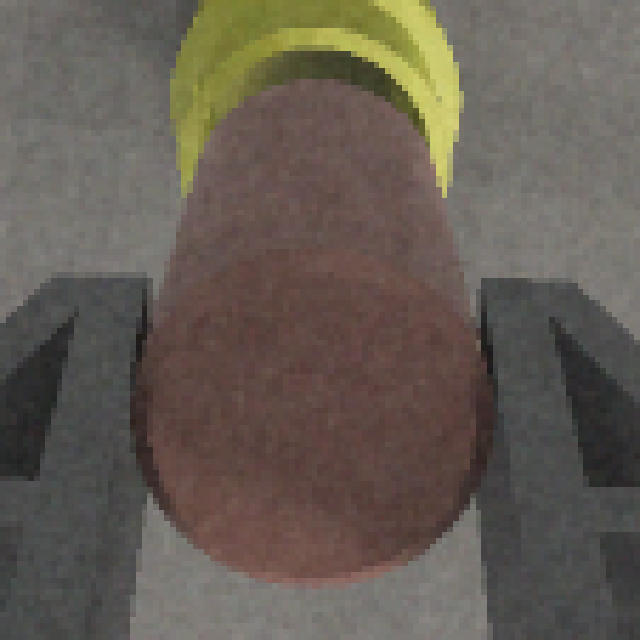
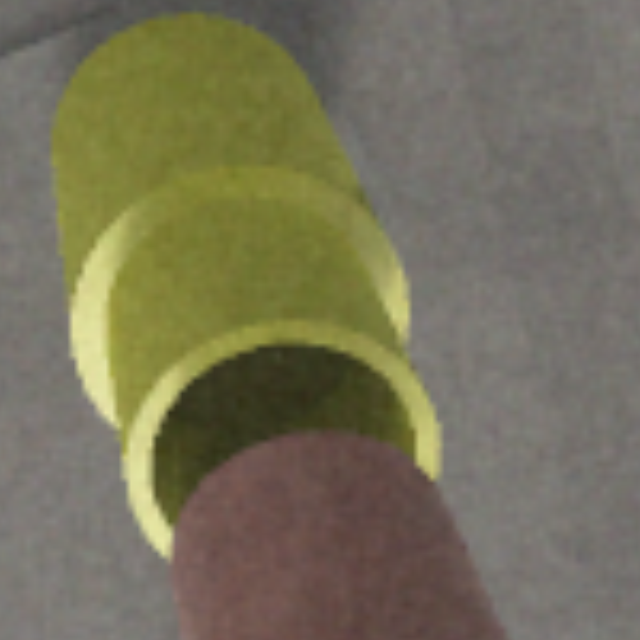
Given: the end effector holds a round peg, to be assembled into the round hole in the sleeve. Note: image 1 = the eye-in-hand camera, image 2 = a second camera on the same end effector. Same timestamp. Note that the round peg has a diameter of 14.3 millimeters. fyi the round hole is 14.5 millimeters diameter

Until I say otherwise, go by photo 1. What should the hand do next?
It's lined up and straight, so guide it straight in.
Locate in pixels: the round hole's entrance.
(315, 161)
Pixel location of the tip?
(315, 197)
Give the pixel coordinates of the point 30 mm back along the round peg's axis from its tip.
(313, 370)
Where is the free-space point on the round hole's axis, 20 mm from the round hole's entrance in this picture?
(315, 248)
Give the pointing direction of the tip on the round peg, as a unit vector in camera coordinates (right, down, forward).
[0.02, -0.38, 0.92]
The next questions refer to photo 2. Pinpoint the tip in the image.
(310, 548)
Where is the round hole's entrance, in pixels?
(284, 463)
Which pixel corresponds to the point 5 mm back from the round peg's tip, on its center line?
(326, 600)
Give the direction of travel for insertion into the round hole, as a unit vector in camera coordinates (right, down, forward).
[-0.20, -0.18, 0.96]
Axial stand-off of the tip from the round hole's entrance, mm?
9 mm
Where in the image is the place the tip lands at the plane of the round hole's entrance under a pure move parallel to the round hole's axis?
(283, 464)
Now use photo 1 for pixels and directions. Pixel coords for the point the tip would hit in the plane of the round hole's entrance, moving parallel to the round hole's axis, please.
(315, 161)
